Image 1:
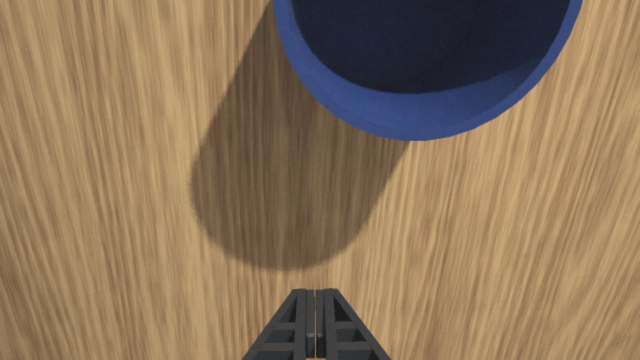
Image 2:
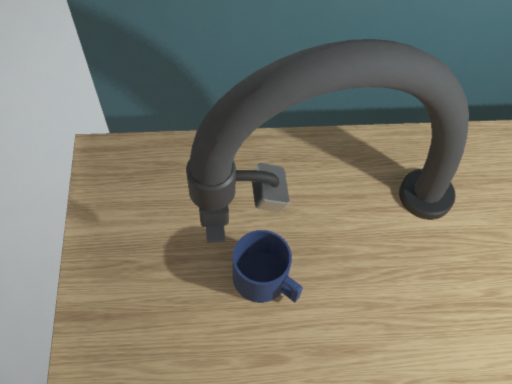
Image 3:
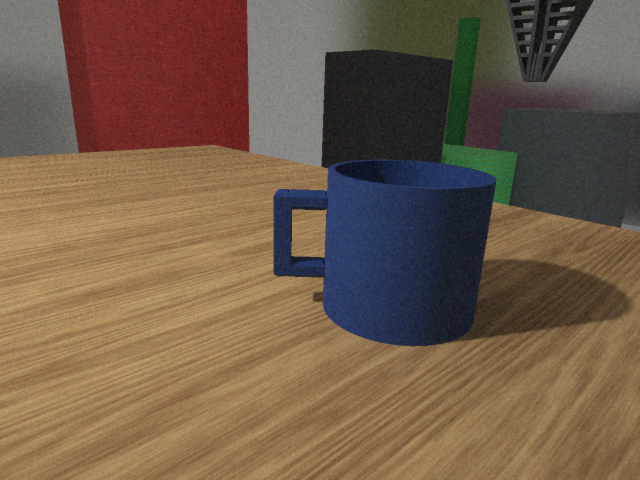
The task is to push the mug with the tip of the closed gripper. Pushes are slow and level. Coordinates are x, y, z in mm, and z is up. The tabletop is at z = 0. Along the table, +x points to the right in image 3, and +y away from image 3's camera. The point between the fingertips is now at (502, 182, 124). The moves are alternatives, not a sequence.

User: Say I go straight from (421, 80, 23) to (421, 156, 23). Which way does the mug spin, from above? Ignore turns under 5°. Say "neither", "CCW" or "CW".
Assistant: CW

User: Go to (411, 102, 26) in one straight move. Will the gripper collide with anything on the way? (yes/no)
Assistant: yes

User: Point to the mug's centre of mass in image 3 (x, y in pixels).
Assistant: (391, 253)

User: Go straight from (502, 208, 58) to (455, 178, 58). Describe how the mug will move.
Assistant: It slides along with almost no turn.

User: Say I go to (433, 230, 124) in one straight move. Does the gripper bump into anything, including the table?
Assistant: No.

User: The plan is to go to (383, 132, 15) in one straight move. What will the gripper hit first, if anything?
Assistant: The mug
